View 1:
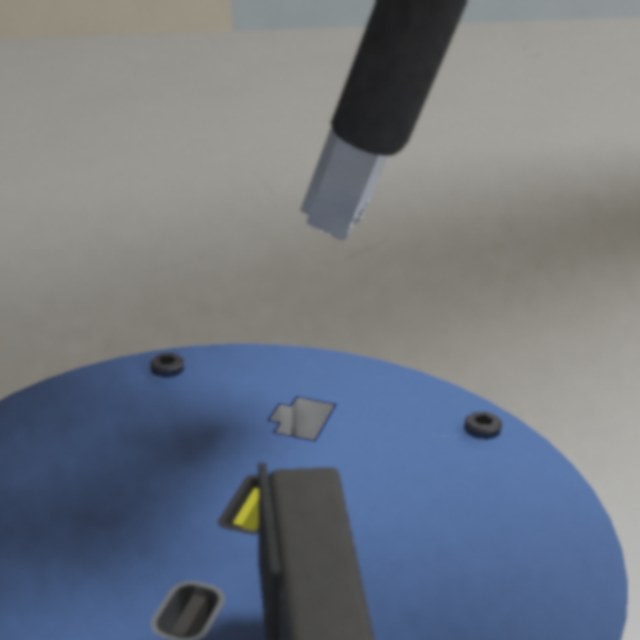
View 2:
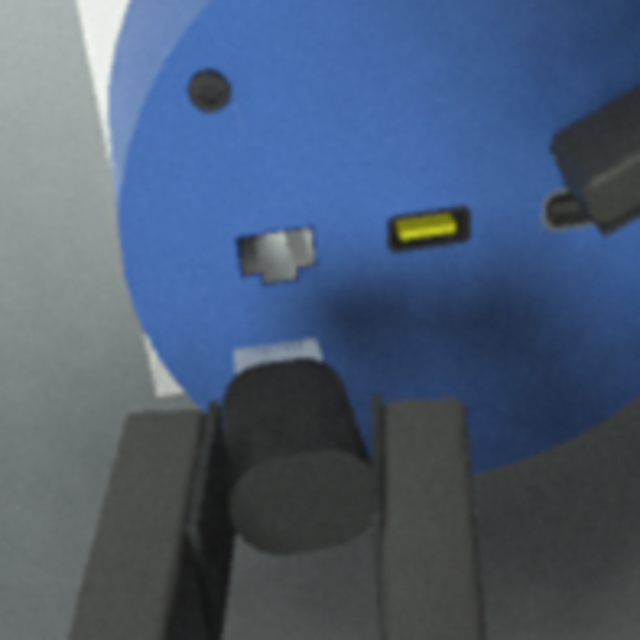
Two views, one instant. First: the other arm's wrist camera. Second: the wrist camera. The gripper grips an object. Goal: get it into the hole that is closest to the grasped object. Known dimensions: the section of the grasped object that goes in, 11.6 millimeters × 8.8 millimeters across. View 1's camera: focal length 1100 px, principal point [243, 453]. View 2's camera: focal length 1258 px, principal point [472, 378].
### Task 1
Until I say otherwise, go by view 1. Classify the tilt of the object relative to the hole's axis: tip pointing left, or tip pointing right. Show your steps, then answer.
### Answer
Tip at [334, 220]
30 mm back along its center line: [407, 38]
If it were straight, that would be at [343, 24]
The difference has a component of 64.2 px right
At about 6.98 px/mm, that's 64.2 / 6.98 = 9.2 mm
Its rear end leans asin(9.2 / 30) = 18° that way, so its tip points left
Final answer: left

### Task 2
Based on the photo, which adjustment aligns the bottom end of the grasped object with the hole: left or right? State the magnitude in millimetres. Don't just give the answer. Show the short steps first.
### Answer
Tip at [334, 220], hole at [305, 418]
Gap along the axis ≈ 35.3 mm
Pushed straight in, it lands at [326, 407]
Its miss has a component of 20.9 px right
Scale that way ≈ 5.66 px/mm
Offset = 20.9 / 5.66 = 3.7 mm
Final answer: 3.7 mm left

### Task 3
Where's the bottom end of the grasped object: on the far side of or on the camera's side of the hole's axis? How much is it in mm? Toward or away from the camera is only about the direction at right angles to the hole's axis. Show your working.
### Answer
View 1: tip at [334, 220], hole at [305, 418]
View 2: tip at [277, 365], hole at [276, 251]
Let g be the gap along the axis, d the offset away from view 1's camera, and s the offset to the right in view 1
s ≈ 3.7 mm
In view 1 it looks 31.7 mm out along the axis: 0.84 g + 0.55 d - 0.01 s = 31.7
In view 2 it looks -4.4 mm across the axis (right is positive): -0.99 d - 0.14 s = -4.4
Solving: g = 35.2 mm, d = 3.9 mm
Final answer: 3.9 mm to the far side
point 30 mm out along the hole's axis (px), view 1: [310, 261]
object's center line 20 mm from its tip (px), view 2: [287, 413]
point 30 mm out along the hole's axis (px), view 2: [306, 353]
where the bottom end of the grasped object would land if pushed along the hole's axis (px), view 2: [246, 243]
